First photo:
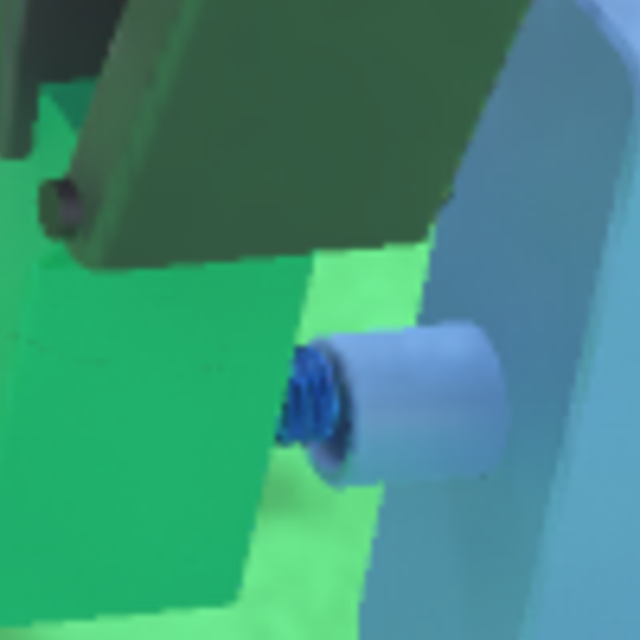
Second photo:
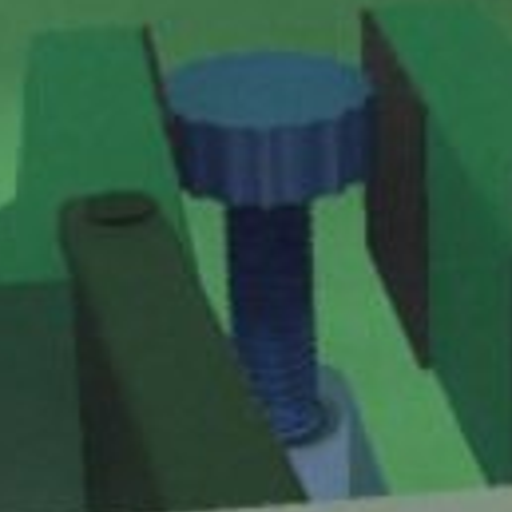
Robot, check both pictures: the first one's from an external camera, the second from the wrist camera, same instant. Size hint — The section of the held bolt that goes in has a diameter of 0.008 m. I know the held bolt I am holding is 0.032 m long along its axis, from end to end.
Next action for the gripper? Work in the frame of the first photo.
Shift the held bolt 1.4 mm toward the bottom of the picture and 2.0 mm away from the viewer. Then guide it straight in.
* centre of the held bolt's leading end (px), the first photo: (317, 394)
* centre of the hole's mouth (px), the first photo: (324, 412)
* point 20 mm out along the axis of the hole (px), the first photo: (85, 434)
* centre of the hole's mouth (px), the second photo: (279, 417)
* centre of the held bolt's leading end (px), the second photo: (275, 418)
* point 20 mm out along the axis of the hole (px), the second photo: (273, 214)
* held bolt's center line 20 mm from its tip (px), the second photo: (267, 212)
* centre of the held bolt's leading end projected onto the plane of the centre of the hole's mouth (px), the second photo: (276, 430)
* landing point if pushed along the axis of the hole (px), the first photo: (332, 393)
